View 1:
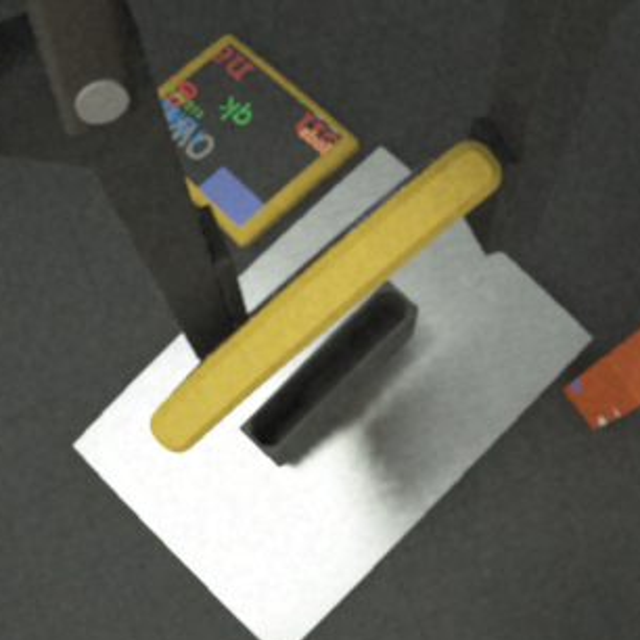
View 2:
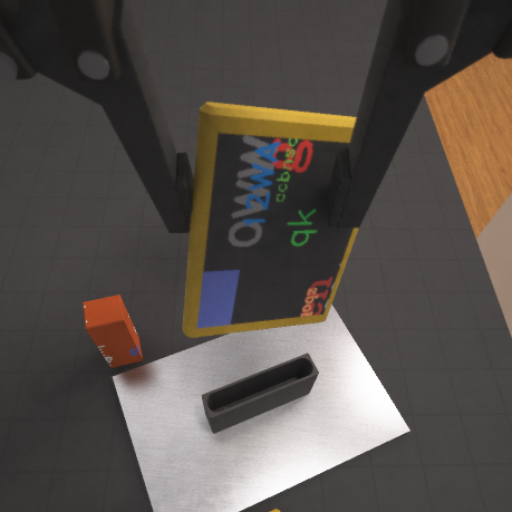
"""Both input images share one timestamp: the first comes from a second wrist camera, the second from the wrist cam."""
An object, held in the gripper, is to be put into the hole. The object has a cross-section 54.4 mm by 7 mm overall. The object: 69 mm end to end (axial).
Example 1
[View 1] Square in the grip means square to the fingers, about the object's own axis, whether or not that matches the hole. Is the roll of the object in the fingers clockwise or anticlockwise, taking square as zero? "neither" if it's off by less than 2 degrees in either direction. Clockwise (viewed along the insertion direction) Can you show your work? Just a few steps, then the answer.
Across its lower end, its midline runs from (323, 255) to (337, 271)
Square in the fingers, that would run from (326, 253) to (333, 273)
So it's rolled about 22° anticlockwise
Answer: Anticlockwise
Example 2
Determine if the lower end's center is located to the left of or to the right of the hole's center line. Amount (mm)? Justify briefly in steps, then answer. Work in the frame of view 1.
Lower end at (330, 263), hole at (329, 367)
Gap along the axis ≈ 68.6 mm
Pushed straight in, it lands at (340, 345)
Its miss has a component of 11.1 px to the right
Scale that way ≈ 3.58 px/mm
Offset = 11.1 / 3.58 = 3.1 mm
Answer: Right, 3.1 mm
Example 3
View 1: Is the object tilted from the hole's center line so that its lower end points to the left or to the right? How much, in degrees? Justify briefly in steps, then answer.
Lower end at (330, 263)
50 mm back along its center line: (322, 286)
If it were straight, that would be at (316, 147)
The difference has a component of 5.4 px to the right
At about 7.13 px/mm, that's 5.4 / 7.13 = 0.8 mm
Its tail end leans asin(0.8 / 50) = 1° that way, so its lower end points to the left
Answer: Left, 1 degree
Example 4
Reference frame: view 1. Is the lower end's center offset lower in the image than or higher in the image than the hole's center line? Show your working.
Lower end at (330, 263), hole at (329, 367)
Gap along the axis ≈ 68.6 mm
Pushed straight in, it lands at (340, 345)
Its miss has a component of 21.7 px toward the top of the picture
Scale that way ≈ 3.47 px/mm
Offset = 21.7 / 3.47 = 6.3 mm
Answer: Higher
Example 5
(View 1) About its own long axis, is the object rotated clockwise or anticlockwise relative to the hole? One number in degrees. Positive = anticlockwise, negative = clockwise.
-5
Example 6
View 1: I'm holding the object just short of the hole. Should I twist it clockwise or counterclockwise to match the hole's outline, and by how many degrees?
Counterclockwise, 5 degrees.
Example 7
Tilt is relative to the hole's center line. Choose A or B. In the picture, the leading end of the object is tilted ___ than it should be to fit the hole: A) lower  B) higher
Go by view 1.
B
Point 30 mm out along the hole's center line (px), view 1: (323, 340)
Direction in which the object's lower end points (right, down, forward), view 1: [0.01, -0.35, 0.94]
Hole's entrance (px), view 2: (261, 384)
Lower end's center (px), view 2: (258, 325)
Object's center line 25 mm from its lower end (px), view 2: (271, 264)
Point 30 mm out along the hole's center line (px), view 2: (265, 359)
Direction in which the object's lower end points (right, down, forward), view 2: [-0.16, 0.76, 0.63]
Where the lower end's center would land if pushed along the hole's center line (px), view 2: (251, 392)
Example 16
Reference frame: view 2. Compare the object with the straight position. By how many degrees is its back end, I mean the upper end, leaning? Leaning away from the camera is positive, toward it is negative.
+23°
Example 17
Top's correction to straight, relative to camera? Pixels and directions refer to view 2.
23° toward the camera.
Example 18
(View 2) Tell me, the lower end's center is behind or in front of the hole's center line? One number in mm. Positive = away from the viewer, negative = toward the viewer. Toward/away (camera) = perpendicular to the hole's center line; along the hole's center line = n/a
-5.3
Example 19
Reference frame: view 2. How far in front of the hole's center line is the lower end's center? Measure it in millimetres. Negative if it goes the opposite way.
5.3
